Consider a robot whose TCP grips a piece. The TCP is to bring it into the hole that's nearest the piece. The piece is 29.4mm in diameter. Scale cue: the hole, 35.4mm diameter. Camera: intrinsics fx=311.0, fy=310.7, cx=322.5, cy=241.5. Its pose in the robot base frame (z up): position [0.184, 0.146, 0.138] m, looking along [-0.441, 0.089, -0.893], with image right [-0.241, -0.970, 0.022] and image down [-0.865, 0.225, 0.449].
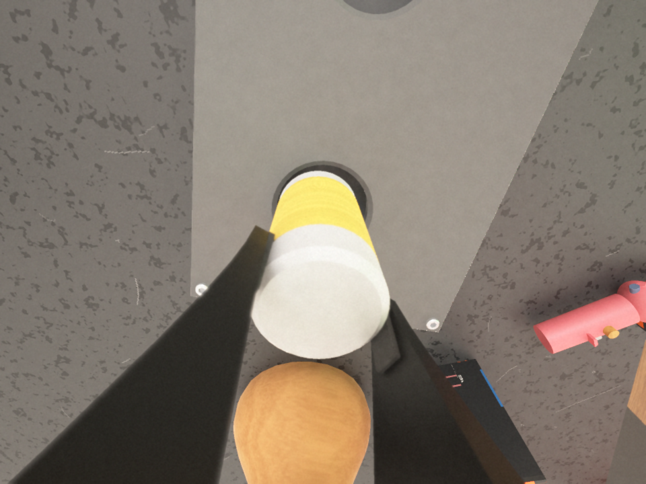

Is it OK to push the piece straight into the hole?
Yes. It's lined up and straight, so slide it straight in.
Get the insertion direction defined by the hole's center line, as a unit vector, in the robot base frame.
[0.00, 0.00, -1.00]
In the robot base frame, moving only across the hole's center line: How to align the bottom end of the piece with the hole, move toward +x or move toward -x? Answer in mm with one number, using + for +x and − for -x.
-2.1
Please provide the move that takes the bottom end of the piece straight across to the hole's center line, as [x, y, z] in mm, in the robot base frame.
[-2.1, -1.3, 0.0]
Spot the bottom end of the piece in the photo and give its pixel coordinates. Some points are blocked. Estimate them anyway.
[317, 207]
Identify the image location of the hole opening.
[322, 211]
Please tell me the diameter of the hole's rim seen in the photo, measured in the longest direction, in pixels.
92
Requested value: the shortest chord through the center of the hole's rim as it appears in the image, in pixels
86
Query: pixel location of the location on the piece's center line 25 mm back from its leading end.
[318, 236]
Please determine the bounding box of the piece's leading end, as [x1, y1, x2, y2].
[284, 175, 350, 237]
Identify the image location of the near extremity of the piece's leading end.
[316, 175]
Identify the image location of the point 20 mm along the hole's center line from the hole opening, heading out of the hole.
[323, 234]
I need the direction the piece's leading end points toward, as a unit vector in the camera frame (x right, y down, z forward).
[-0.02, -0.45, 0.89]
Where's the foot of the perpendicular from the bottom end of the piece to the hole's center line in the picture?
[322, 212]
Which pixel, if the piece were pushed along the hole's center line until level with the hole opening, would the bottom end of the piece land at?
[317, 207]
